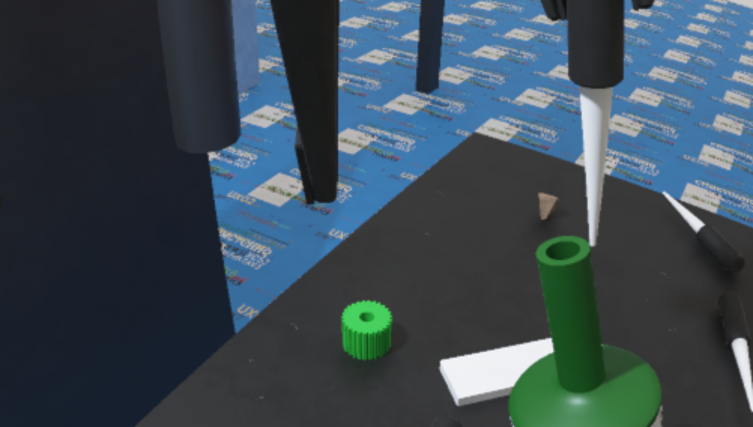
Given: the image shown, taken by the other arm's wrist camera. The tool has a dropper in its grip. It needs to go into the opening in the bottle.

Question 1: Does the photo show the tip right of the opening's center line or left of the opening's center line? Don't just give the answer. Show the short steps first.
Tip at [592, 244], opening at [562, 250]
Gap along the axis ≈ 4.0 mm
Pushed straight in, it lands at [594, 255]
Its miss has a component of 30.3 px right
Scale that way ≈ 3.21 px/mm
Offset = 30.3 / 3.21 = 9.4 mm
Answer: Right
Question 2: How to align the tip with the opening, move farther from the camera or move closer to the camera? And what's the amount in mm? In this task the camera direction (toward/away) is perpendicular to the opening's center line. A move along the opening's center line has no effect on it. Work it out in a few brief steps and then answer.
Tip at [592, 244], opening at [562, 250]
Gap along the axis ≈ 4.0 mm
Pushed straight in, it lands at [594, 255]
Its miss has a component of 9.5 px closer to the camera
Scale that way ≈ 1.71 px/mm
Offset = 9.5 / 1.71 = 5.6 mm
Answer: 5.6 mm farther
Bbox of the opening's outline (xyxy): [545, 241, 580, 260]
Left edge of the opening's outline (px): [545, 252]
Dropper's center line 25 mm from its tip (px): [595, 171]
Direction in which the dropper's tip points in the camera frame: [0.11, 0.76, 0.64]
